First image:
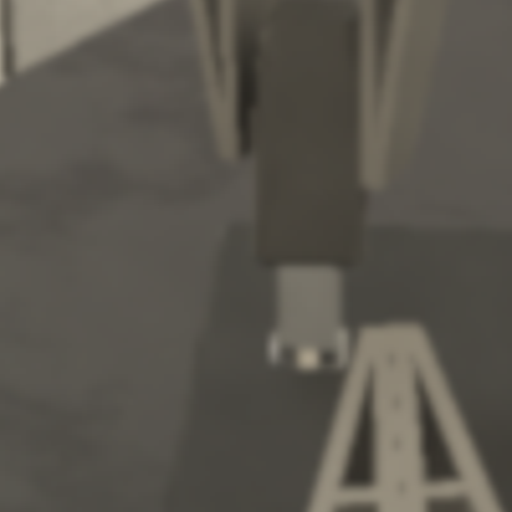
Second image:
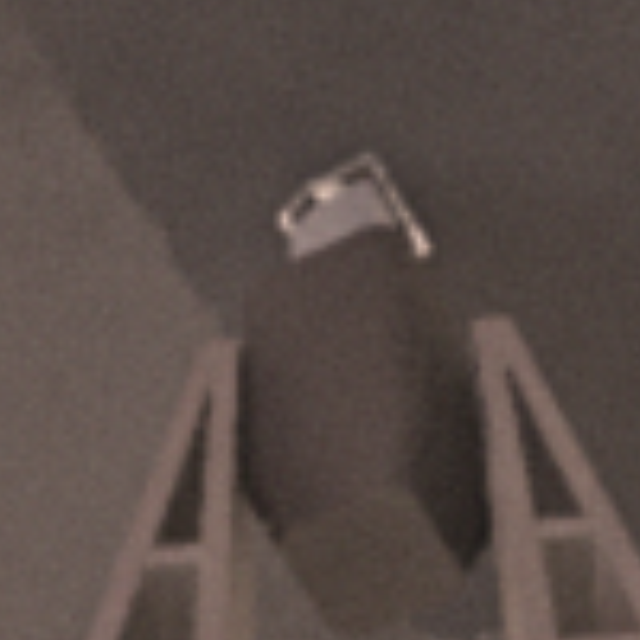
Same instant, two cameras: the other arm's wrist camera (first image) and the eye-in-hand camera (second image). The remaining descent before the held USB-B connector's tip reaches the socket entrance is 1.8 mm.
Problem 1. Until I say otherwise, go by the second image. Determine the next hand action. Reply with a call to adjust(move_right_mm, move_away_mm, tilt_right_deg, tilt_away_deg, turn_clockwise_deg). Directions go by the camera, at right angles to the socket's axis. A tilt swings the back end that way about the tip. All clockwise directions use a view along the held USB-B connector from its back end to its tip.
adjust(0.0, 0.1, 0, 0, 0)
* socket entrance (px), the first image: (308, 348)
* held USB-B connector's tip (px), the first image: (309, 335)
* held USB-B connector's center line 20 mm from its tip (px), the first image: (312, 181)
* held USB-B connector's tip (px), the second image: (350, 236)
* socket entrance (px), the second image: (349, 226)
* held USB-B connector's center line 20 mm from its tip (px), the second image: (359, 377)
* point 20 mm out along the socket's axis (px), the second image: (359, 366)
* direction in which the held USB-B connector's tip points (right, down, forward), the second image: [0.04, -0.46, 0.89]
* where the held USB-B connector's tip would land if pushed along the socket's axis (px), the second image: (349, 225)
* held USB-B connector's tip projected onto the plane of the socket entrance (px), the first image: (308, 348)
